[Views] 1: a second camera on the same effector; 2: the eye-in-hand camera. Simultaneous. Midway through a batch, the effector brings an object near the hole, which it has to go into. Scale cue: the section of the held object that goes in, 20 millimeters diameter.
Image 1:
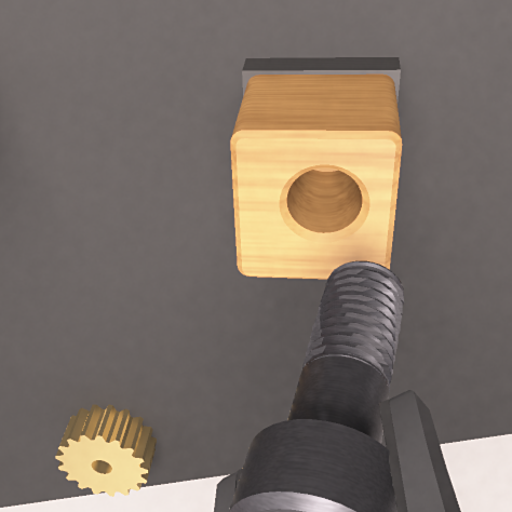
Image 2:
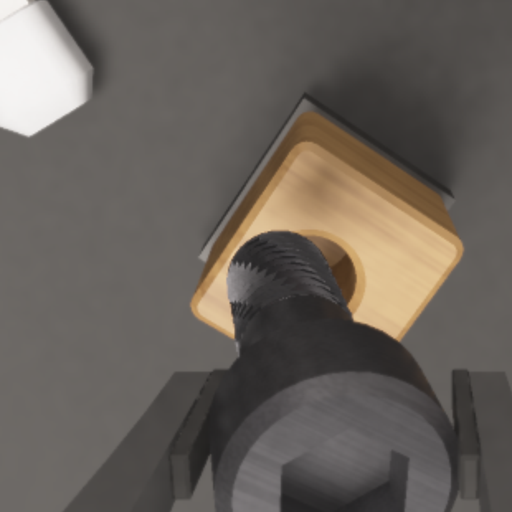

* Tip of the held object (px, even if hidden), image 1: [364, 289]
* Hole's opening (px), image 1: [324, 205]
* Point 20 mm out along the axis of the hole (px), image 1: [321, 245]
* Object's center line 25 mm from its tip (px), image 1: [349, 360]
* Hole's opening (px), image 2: [310, 282]
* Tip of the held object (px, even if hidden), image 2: [277, 276]
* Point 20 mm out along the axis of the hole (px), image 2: [308, 315]
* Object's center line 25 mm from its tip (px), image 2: [294, 330]
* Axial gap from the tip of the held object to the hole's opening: 29.5 mm
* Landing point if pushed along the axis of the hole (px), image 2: [284, 232]
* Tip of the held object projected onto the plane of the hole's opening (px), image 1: [363, 226]
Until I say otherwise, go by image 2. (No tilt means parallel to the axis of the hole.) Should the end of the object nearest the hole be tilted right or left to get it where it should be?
right
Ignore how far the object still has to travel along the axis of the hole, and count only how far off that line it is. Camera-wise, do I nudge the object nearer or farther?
farther
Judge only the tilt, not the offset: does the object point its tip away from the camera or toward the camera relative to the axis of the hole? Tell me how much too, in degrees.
Toward, 1 degree
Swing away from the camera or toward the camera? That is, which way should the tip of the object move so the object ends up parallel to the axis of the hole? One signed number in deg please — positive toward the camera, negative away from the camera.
-1
